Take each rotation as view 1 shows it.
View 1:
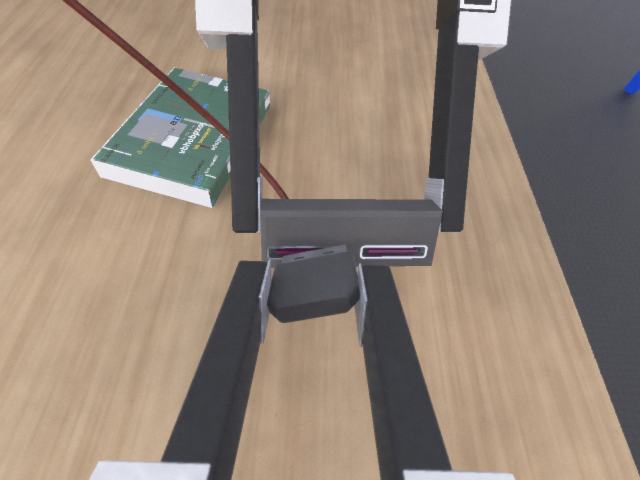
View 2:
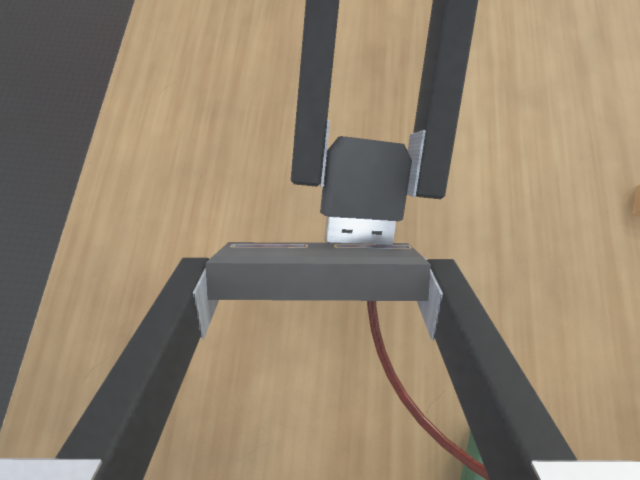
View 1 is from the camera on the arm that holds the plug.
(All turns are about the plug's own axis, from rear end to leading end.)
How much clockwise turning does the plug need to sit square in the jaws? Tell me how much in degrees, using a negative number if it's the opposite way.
+14
